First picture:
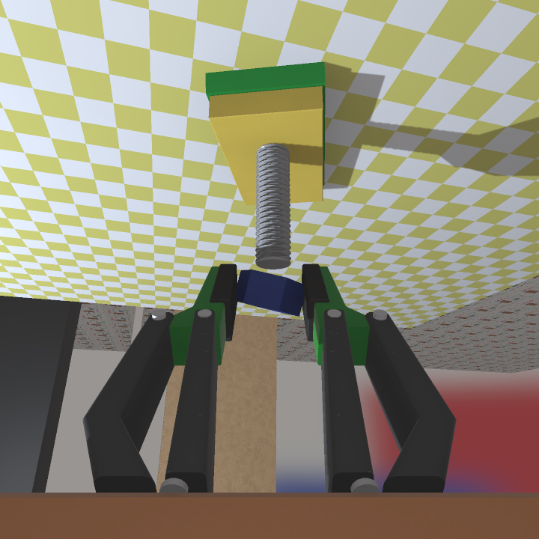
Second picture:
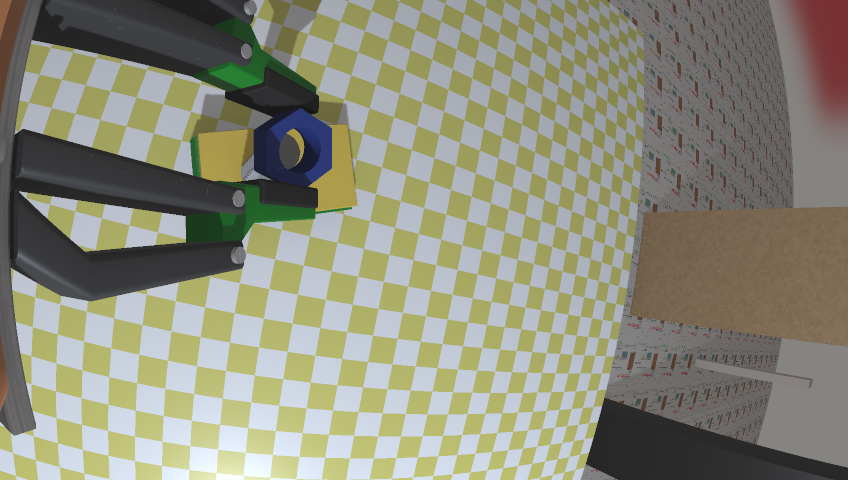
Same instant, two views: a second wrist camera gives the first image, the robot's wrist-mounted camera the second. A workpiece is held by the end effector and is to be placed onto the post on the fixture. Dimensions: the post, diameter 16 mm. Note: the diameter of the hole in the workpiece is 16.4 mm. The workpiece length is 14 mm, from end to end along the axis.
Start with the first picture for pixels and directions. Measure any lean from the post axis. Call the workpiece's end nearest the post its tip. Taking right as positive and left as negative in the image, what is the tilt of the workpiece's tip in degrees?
14°

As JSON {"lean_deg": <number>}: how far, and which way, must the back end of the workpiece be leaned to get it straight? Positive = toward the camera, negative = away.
{"lean_deg": 10}

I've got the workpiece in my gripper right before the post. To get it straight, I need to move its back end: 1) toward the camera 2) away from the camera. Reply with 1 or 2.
1
